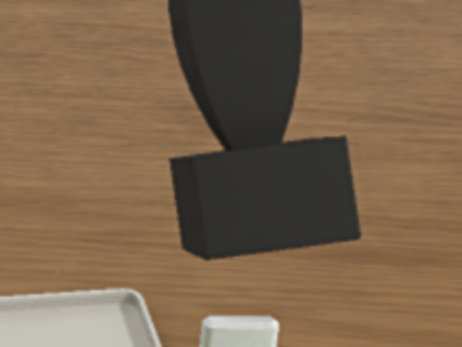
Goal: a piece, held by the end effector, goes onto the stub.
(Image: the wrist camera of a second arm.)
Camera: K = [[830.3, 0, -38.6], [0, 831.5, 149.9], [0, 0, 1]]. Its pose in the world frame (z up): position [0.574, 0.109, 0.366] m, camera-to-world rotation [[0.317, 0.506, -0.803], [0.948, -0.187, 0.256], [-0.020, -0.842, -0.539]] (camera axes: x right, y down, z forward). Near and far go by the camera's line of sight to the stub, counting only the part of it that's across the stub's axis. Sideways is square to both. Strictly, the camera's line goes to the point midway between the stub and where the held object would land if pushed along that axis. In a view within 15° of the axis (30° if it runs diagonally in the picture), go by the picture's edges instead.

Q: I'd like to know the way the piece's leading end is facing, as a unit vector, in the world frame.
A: [0.56, -0.06, -0.83]
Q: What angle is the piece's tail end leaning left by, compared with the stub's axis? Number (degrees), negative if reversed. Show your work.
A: Leading end at [267, 245]
20 mm back along its center line: [243, 85]
If it were straight, that would be at [288, 89]
The difference has a component of 45.4 px left
At about 8.82 px/mm, that's 45.4 / 8.82 = 5.1 mm
Its tail end leans asin(5.1 / 20) = 15° that way, so its leading end points right
Answer: 15
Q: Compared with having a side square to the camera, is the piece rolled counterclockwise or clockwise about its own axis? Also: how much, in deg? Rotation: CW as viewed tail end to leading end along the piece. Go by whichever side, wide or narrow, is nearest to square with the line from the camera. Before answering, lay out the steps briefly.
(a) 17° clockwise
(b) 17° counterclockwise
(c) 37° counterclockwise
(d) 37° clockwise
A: Across its leading end, its midline runs from [191, 255] to [343, 234]
Square to the camera, that would run from [189, 252] to [349, 237]
So it's rolled about 17° counterclockwise
Answer: b
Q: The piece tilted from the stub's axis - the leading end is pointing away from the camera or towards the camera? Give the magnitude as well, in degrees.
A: 16° towards
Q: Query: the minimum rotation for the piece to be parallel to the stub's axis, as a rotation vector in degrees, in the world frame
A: [-1, 22, -2]
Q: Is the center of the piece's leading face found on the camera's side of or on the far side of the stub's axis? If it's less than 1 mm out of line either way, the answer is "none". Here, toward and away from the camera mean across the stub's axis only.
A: Far side
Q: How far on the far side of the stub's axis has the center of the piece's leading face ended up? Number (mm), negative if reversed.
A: 1.7
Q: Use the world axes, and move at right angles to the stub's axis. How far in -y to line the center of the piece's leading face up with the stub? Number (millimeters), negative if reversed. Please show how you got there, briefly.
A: Move right ≈ -1.9 mm, along [0.64, 0.77, 0.06]
Move away from the camera ≈ -1.7 mm, along [-0.74, 0.63, -0.22]
y: -1.9 × 0.77 + -1.7 × 0.63 = -2.5 mm
Answer: 2.5
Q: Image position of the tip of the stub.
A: [241, 318]
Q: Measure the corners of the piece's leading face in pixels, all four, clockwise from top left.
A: [180, 250], [324, 230], [364, 239], [203, 261]
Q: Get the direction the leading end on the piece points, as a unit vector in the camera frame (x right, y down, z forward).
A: [0.14, 0.99, -0.01]
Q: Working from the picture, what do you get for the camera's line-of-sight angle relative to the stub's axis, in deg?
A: 61
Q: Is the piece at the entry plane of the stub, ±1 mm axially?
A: No
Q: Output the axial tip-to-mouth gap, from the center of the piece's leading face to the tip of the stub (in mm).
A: 9.9
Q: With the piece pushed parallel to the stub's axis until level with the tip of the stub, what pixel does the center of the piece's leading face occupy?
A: [257, 315]
